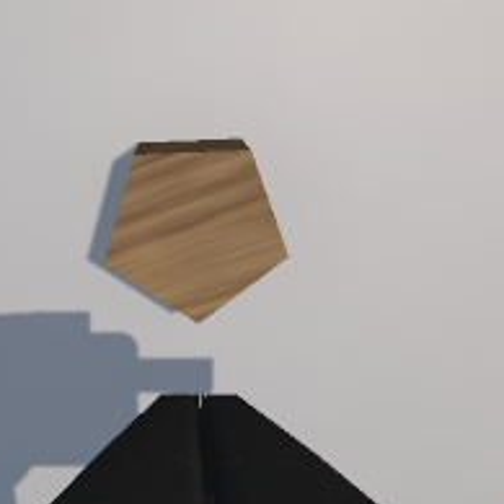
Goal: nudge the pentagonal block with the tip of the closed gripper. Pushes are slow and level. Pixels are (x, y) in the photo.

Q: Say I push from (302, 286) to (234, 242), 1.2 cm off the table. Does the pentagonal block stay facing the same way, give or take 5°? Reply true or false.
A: true
